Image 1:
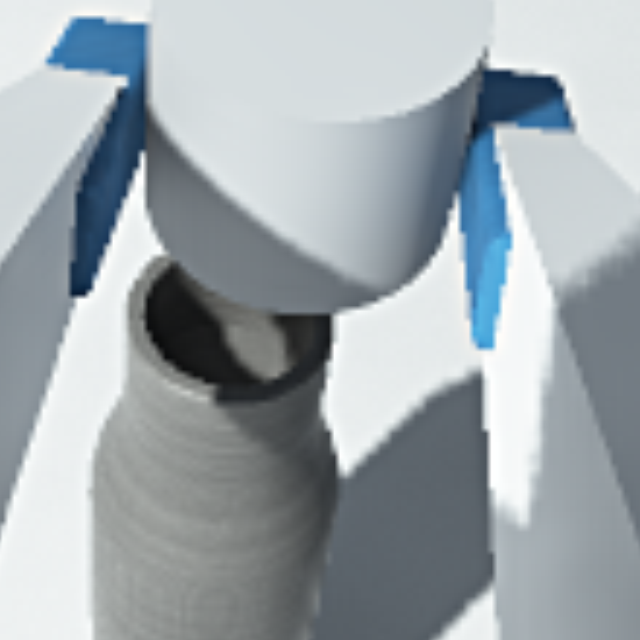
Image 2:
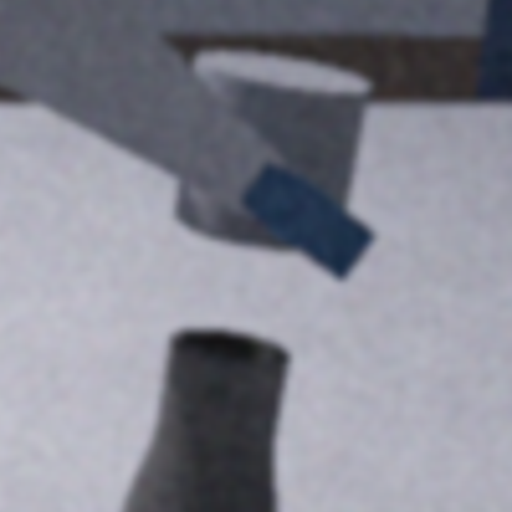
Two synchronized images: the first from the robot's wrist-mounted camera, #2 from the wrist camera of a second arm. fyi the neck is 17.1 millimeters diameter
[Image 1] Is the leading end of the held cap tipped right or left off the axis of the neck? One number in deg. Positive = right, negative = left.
0
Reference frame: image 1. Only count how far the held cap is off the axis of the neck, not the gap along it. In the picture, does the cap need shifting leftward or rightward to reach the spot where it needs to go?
It needs shifting leftward.
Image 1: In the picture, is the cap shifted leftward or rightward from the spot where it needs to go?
It's shifted rightward.
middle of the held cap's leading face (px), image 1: (297, 193)
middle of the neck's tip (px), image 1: (230, 314)
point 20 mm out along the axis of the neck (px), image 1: (246, 153)
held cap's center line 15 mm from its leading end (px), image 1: (316, 51)
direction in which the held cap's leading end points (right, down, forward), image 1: [-0.07, 0.76, 0.64]
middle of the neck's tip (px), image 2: (230, 344)
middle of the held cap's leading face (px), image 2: (256, 231)
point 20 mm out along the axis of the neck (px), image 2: (255, 197)
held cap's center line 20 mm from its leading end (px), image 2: (283, 75)
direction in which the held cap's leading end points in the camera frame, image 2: [-0.15, 0.88, 0.45]
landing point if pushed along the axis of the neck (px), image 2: (236, 352)
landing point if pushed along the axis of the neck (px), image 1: (280, 322)
